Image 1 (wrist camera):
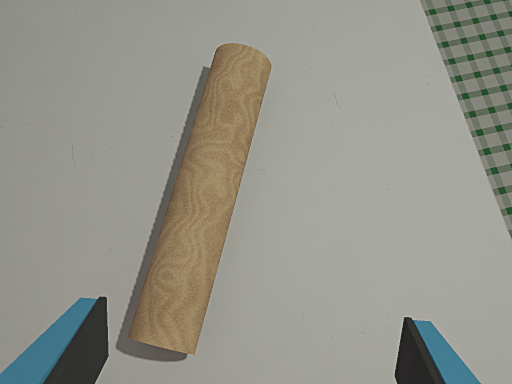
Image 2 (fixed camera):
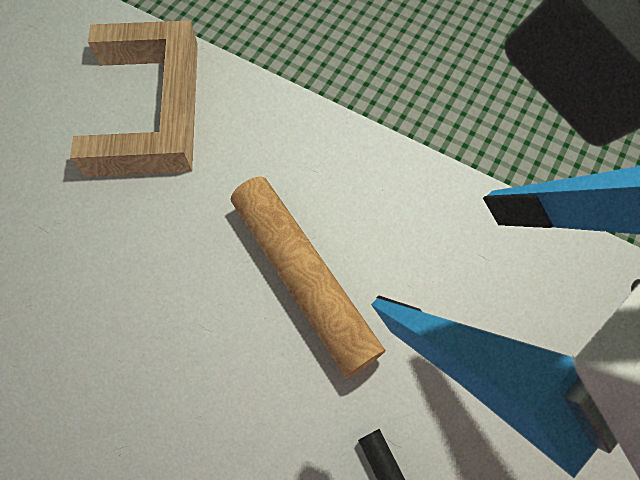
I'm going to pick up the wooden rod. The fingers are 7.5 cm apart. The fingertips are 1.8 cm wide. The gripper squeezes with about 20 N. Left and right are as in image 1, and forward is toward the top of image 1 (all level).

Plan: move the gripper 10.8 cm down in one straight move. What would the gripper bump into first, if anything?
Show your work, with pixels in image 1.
Path of the gripper's tip: (252, 336) to (252, 342)
Height above the table: 13.1 cm to 2.3 cm
After 9.6 cm, a finger hits the wooden rod at (161, 346).
Answer: The wooden rod
